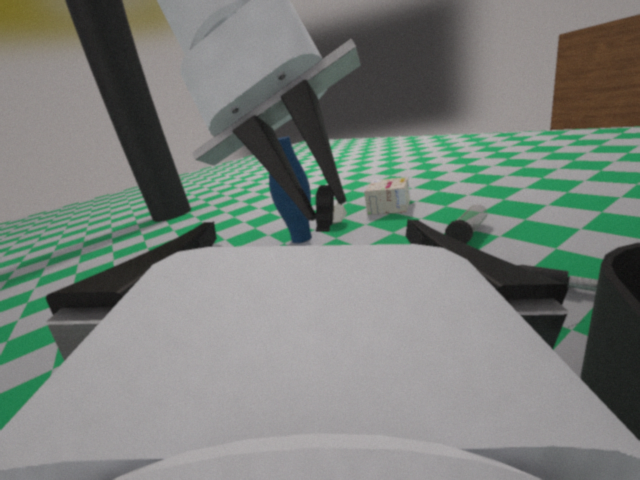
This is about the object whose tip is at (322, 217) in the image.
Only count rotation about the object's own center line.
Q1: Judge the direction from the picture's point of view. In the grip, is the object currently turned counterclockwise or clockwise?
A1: clockwise
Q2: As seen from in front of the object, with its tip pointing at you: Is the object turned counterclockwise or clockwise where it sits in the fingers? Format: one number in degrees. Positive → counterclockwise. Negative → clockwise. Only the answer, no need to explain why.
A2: -31
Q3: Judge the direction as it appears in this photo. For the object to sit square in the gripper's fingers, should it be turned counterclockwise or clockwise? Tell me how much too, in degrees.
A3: 31° counterclockwise
